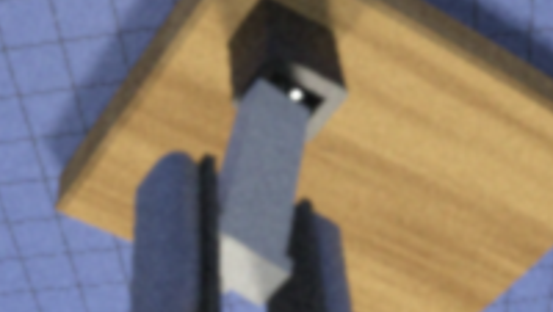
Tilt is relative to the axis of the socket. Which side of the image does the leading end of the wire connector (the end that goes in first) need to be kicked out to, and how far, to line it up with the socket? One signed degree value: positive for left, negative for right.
10°
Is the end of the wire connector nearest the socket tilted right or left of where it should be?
right
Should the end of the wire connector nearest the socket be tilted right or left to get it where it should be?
left
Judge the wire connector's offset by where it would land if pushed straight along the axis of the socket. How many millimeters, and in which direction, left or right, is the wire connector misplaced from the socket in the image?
1.9 mm, left
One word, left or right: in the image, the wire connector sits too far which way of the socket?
left
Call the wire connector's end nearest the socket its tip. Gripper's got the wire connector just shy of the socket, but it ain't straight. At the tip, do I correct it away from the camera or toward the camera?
Toward
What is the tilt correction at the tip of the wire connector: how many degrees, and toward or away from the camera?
9° toward the camera
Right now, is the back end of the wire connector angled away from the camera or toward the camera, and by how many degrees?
Toward the camera, 9 degrees
